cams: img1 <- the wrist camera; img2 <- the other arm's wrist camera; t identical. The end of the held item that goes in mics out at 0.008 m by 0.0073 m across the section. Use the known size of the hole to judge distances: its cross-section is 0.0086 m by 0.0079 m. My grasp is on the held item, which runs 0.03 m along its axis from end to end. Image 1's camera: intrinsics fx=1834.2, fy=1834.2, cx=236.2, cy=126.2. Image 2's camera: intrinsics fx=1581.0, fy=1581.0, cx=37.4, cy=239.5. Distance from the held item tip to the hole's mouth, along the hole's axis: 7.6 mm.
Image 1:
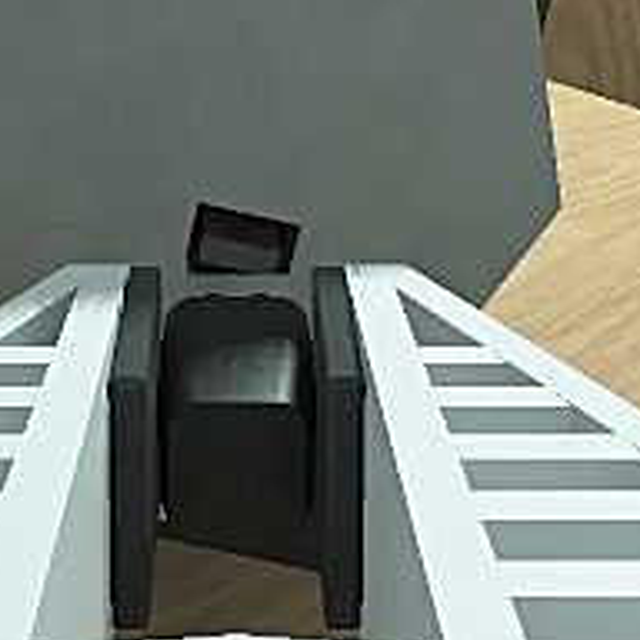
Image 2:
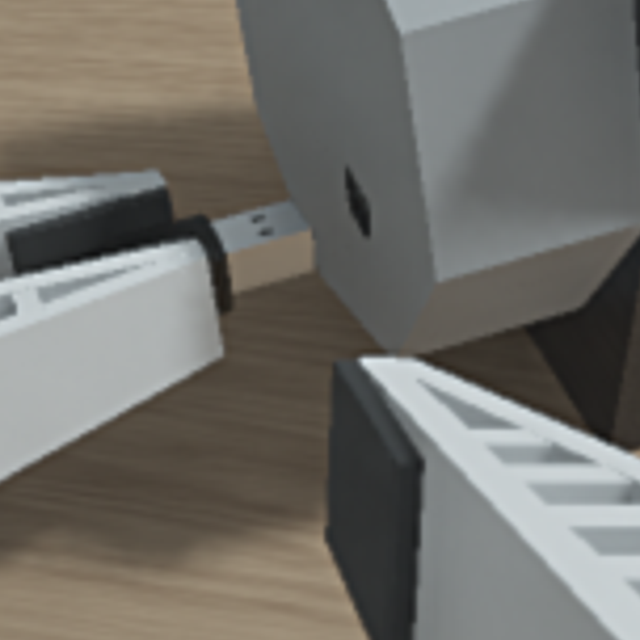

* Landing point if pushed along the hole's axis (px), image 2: (359, 221)
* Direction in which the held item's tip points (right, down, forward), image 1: [0.00, -0.22, 0.98]
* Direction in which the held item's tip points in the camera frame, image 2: [0.96, -0.27, 0.06]
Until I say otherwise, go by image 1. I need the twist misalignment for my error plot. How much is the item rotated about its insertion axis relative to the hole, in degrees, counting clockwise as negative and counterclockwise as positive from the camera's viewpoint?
13°
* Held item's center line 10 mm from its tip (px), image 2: (234, 257)
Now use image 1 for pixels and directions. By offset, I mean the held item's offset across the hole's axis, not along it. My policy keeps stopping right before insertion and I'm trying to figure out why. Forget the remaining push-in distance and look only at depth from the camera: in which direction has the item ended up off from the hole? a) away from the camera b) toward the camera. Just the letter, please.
a
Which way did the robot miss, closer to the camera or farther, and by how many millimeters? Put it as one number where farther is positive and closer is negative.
+2.6 mm
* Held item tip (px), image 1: (236, 318)
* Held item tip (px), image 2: (305, 236)
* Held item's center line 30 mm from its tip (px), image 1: (236, 473)
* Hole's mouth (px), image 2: (358, 205)
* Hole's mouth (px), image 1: (238, 259)
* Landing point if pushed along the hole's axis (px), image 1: (236, 289)
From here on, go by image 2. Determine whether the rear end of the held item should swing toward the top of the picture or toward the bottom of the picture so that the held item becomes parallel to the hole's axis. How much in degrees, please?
0°
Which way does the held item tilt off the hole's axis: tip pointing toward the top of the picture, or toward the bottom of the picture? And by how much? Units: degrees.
0°
